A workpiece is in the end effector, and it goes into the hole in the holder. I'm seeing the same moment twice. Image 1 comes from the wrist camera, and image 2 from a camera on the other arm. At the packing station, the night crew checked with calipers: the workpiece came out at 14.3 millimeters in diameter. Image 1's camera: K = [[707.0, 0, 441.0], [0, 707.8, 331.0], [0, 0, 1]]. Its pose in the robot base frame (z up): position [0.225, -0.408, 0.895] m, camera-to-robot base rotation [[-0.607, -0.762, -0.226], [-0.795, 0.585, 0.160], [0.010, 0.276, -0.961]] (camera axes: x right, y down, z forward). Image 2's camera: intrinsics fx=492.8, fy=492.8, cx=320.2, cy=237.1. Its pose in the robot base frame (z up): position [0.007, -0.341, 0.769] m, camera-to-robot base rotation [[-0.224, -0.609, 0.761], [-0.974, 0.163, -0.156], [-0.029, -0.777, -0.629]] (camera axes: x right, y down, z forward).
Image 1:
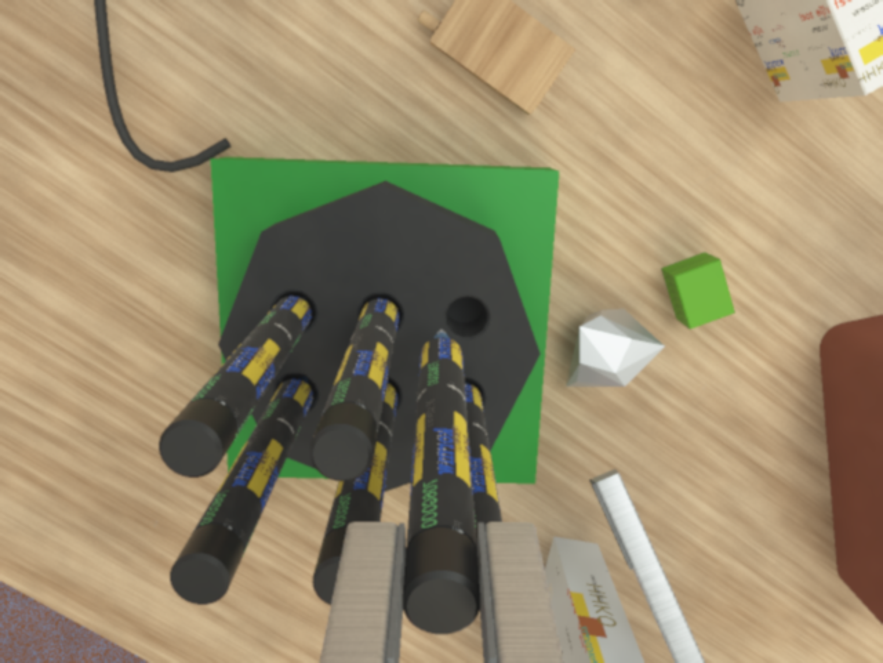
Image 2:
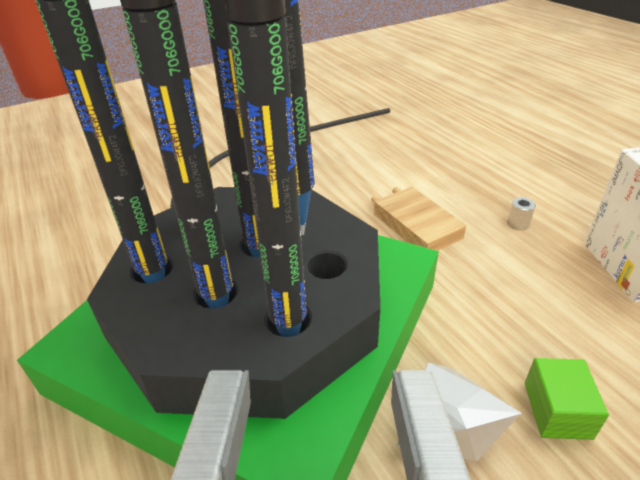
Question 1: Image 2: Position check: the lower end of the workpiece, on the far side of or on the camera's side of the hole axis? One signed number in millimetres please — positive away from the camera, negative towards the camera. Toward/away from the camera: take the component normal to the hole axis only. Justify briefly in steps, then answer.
Image 2: leading end at (302, 234), hole at (326, 264)
Image 1: leading end at (441, 331), hole at (466, 317)
Let g be the gap along the axis, d the offset away from image 2's camera, and s the offset to the right in image 2
s ≈ -9.7 mm
In image 2 it looks 12.8 mm out along the axis: 0.74 g + 0.67 d + 0.02 s = 12.8
In image 1 it looks 3.5 mm out along the axis: 0.26 g - 0.92 d - 0.28 s = 3.5
Solving: g = 14.6 mm, d = 3.3 mm
Answer: +3.3
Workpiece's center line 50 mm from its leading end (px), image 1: (441, 386)
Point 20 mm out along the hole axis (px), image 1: (469, 331)
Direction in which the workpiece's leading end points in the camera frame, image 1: [0.00, -0.34, 0.94]
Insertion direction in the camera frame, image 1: [-0.01, -0.28, 0.96]
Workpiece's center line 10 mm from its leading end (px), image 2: (300, 215)
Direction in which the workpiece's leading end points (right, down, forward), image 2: [0.06, 0.74, 0.67]
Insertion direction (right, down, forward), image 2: [0.03, 0.78, 0.63]
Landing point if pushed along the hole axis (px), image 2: (304, 260)
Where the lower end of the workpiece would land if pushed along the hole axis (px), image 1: (441, 321)
